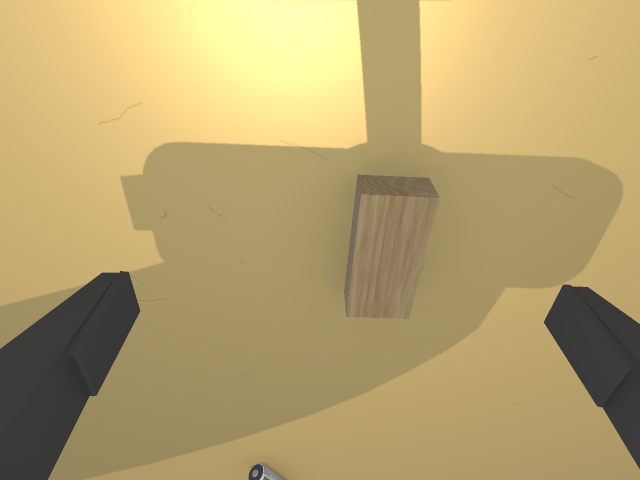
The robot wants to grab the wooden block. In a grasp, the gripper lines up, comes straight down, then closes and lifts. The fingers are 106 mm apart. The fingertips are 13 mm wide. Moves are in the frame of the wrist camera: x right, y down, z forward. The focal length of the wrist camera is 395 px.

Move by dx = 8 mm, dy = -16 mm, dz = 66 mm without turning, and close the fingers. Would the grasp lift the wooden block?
Yes

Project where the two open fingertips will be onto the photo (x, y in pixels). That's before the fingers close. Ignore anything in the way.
[228, 231] and [479, 240]

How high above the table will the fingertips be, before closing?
8 mm

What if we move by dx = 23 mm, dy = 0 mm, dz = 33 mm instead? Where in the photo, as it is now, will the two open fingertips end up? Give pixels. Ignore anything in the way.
[250, 278] and [562, 287]

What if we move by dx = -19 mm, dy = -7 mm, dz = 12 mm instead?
[89, 262] and [462, 273]

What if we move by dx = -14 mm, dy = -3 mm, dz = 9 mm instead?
[99, 275] and [482, 286]

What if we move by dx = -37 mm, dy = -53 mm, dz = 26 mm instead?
[55, 112] and [389, 125]

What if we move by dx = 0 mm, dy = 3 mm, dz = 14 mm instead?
[157, 295] and [524, 305]
